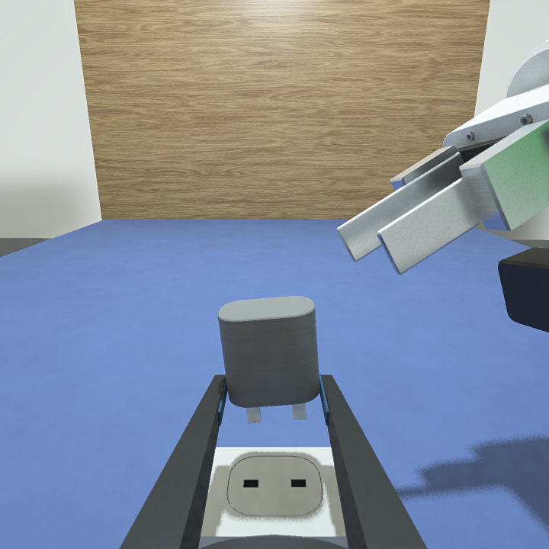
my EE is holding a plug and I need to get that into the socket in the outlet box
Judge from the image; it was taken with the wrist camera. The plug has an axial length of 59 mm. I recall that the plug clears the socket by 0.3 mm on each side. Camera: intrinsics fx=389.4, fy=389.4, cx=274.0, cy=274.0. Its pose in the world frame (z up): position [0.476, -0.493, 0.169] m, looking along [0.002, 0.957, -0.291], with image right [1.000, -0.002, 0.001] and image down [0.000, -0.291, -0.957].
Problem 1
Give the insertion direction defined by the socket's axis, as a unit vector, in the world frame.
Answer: [0.00, 0.00, -1.00]
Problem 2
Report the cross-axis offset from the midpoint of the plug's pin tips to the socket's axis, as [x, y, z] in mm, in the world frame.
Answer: [-1.2, -17.0, 0.0]
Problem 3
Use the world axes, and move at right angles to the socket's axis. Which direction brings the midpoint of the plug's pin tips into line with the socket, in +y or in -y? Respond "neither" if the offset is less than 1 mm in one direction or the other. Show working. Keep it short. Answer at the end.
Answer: Move right ≈ -1.0 mm, along [1.00, -0.01, 0.00]
Move away from the camera ≈ -17.0 mm, along [0.01, 1.00, 0.00]
y: -1.0 × -0.01 + -17.0 × 1.0 = -17.0 mm
So: -y
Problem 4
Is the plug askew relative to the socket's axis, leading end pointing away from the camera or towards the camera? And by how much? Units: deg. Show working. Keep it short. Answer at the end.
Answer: Leading end at (277, 419)
50 mm back along its center line: (267, 324)
If it were straight, that would be at (277, 325)
The difference has a component of 0.7 px away from the camera
At about 0.92 px/mm, that's 0.7 / 0.92 = 0.8 mm
Its top leans asin(0.8 / 50) = 1° that way, so its leading end points towards the camera
So: towards, 1°
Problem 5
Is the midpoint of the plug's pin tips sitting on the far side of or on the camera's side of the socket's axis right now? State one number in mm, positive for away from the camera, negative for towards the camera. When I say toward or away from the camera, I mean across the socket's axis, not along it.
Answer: 17.0
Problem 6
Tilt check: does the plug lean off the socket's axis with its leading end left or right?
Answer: right
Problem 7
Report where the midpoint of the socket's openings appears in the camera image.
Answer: (274, 483)
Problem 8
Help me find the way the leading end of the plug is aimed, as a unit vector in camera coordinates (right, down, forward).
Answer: [0.09, 0.96, 0.28]
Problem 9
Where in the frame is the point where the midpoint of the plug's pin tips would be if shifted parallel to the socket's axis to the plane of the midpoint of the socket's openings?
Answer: (277, 456)
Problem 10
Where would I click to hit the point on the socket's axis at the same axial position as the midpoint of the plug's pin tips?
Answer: (274, 444)
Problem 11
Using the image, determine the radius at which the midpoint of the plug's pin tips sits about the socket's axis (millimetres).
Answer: 17.0 mm
